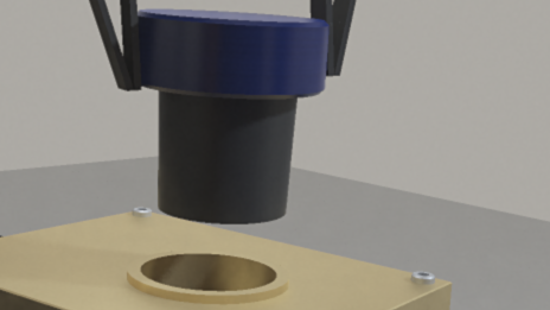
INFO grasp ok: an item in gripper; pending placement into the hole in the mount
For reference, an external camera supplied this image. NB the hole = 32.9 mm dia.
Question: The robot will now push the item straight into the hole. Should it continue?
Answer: No. Shift the item 2 mm left and 1 mm to the near side. Then slide it straight in.
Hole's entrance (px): (209, 271)
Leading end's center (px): (222, 208)
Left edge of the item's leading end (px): (158, 205)
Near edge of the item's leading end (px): (221, 224)
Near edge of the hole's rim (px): (207, 291)
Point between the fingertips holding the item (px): (231, 81)
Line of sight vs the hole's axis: 74.4 degrees
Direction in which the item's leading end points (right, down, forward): [-0.06, 0.99, 0.13]
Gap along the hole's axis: 15 mm
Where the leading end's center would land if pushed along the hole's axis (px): (218, 270)
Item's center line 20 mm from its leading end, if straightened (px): (227, 125)
